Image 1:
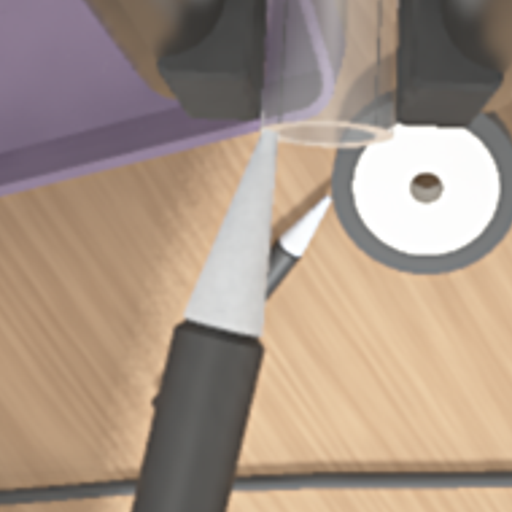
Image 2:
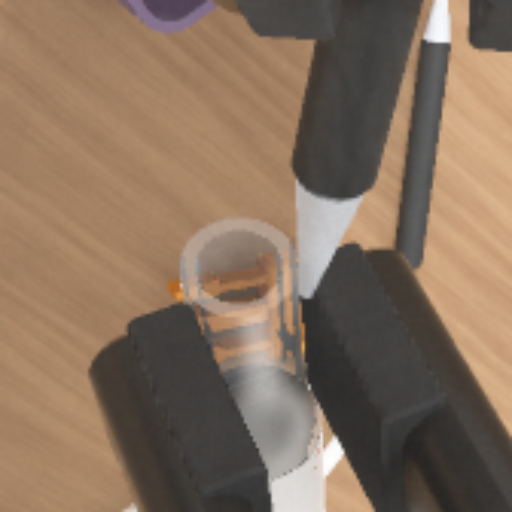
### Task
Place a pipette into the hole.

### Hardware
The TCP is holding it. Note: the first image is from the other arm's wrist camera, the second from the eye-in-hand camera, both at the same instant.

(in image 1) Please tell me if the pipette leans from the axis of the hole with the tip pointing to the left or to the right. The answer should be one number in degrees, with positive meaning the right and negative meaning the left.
12
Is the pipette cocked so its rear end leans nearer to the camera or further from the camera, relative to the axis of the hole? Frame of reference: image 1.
Further
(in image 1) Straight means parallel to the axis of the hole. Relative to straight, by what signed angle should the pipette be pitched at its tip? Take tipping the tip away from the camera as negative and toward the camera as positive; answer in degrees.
-4°
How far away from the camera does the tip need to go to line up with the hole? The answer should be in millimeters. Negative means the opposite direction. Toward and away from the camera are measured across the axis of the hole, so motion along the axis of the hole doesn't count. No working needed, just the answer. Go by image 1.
6.3
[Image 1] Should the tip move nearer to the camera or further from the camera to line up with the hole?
Further
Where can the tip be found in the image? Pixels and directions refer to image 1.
[270, 131]
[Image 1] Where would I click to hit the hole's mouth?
[327, 134]
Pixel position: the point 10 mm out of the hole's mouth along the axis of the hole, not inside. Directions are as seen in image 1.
[323, 242]
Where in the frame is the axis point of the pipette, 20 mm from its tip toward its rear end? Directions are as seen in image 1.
[215, 354]
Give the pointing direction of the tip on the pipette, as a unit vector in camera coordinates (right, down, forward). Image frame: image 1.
[0.23, -0.96, 0.16]
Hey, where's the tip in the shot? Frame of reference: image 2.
[306, 292]
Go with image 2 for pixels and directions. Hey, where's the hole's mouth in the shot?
[238, 266]
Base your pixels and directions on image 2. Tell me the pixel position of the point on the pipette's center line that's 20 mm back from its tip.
[337, 155]
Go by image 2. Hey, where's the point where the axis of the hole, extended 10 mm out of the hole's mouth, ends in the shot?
[233, 211]
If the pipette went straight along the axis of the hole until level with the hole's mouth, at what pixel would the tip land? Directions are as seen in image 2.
[306, 298]
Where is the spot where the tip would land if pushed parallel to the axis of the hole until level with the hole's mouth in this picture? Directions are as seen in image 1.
[271, 119]
